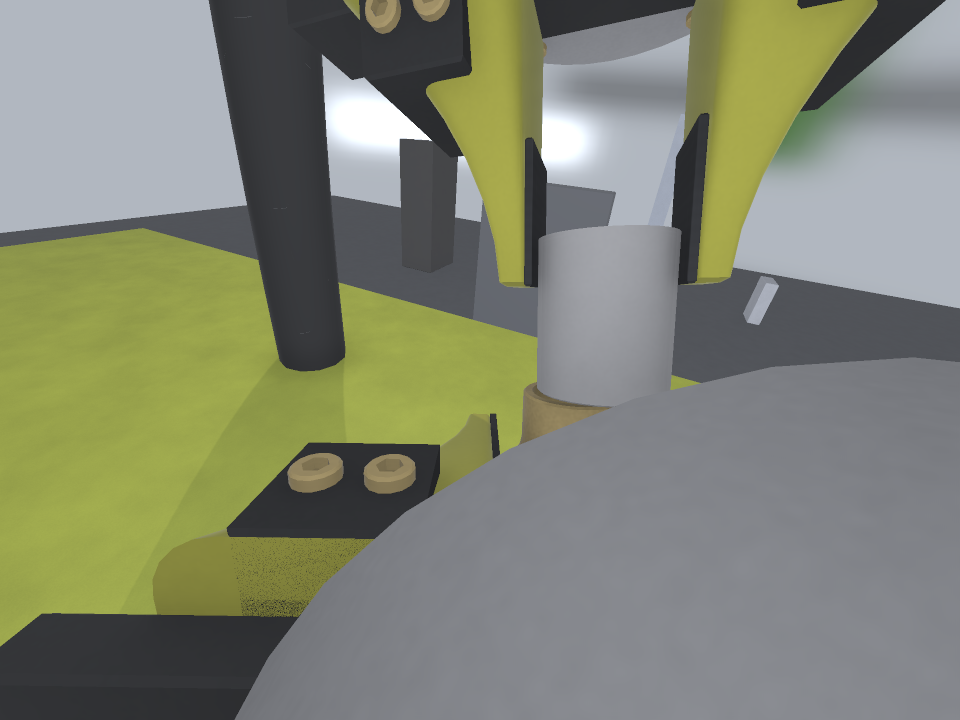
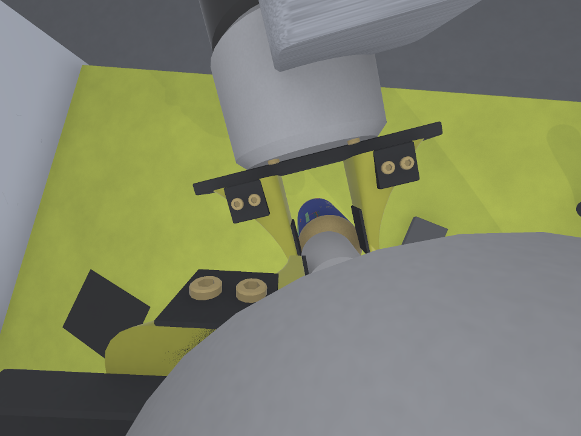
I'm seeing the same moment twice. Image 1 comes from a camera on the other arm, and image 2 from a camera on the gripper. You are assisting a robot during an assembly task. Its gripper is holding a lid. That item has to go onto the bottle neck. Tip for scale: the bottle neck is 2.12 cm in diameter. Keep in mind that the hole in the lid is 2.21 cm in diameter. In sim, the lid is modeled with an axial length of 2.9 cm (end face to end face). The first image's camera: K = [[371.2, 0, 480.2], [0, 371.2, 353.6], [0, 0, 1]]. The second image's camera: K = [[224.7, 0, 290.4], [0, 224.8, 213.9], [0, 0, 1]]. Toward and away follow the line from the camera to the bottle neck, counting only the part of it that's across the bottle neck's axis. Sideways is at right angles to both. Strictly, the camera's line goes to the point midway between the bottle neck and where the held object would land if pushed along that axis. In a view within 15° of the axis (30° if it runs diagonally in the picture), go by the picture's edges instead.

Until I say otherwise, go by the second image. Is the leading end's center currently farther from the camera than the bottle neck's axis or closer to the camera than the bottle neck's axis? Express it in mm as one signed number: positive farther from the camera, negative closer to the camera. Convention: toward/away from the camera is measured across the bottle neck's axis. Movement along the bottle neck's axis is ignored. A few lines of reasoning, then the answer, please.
The second image: leading end at (327, 256), bottle neck at (337, 266)
The first image: leading end at (600, 389), bottle neck at (572, 391)
Let g be the gap along the axis, d the offset away from the second image's camera, and s the offset to the right in the second image
s ≈ -2.6 mm
In the second image it looks -5.5 mm out along the axis: 0.44 g + 0.9 d + 0.02 s = -5.5
In the first image it looks 0.9 mm out along the axis: 0.96 g + 0.25 d - 0.1 s = 0.9
Solving: g = 2.6 mm, d = -7.3 mm
=> -7.3
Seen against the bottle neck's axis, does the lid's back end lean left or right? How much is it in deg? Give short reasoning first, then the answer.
Leading end at (327, 256)
10 mm back along its center line: (331, 266)
If it were straight, that would be at (330, 265)
The difference has a component of 0.5 px right
At about 2.39 px/mm, that's 0.5 / 2.39 = 0.2 mm
Its back end leans asin(0.2 / 10) = 1° that way, so its leading end points left
=> 1° right
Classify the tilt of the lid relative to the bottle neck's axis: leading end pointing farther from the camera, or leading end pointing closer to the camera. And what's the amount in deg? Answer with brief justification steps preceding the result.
If it were straight, the lid would be seen about 23° from end-on
It's seen about 25° from end-on
Its back end leans 25 - 23 = 2° farther from the camera, so its leading end points closer to the camera
=> 2° closer
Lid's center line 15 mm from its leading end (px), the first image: (603, 313)
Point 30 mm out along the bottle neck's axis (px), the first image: (581, 248)
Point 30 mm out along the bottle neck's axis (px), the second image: (352, 302)
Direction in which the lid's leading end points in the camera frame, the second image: [0.00, -0.22, 0.98]
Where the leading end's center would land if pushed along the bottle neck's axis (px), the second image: (326, 254)
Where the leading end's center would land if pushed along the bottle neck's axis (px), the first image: (599, 402)
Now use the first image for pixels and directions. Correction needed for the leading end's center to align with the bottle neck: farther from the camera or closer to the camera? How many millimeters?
5.6 mm farther
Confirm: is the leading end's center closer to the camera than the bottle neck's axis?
Yes
